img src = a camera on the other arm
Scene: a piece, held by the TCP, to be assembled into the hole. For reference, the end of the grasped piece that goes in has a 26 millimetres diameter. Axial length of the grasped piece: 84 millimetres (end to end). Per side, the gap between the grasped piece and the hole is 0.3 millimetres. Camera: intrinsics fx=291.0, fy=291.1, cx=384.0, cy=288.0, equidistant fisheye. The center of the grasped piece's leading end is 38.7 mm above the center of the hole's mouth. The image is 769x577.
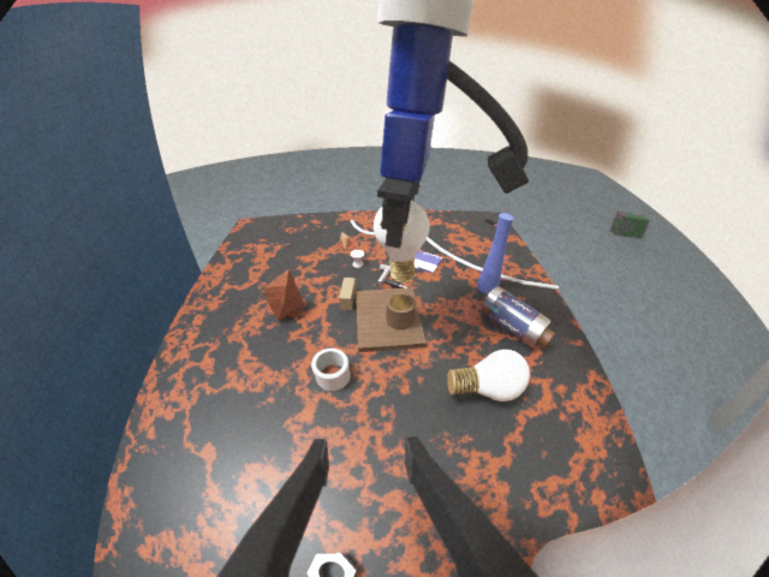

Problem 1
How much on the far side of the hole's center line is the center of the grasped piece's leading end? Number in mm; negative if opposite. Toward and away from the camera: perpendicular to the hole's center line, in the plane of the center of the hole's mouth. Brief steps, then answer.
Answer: Leading end at [402, 275], hole at [401, 302]
Gap along the axis ≈ 38.7 mm
Pushed straight in, it lands at [401, 302]
Its miss has a component of 0.0 px to the far side
Scale that way ≈ 0.6 px/mm
Offset = 0.0 / 0.6 = 0.0 mm
Final answer: 0.0
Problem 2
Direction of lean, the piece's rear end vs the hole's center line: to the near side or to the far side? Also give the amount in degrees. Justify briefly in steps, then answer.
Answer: If it were straight, the piece would be seen about 52° from end-on
It's seen about 54° from end-on
Its rear end leans 54 - 52 = 2° to the far side, so its leading end points to the near side
Final answer: 2° to the far side
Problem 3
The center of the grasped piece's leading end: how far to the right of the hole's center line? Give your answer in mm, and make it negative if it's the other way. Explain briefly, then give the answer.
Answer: Leading end at [402, 275], hole at [401, 302]
Gap along the axis ≈ 38.7 mm
Pushed straight in, it lands at [401, 302]
Its miss has a component of 0.0 px right
Scale that way ≈ 0.87 px/mm
Offset = 0.0 / 0.87 = 0.0 mm
Final answer: 0.0
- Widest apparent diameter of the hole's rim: 23 px
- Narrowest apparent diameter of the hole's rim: 16 px
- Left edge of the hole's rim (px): [389, 301]
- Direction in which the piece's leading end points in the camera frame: [0.05, 0.78, 0.62]
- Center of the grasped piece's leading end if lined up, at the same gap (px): [402, 275]
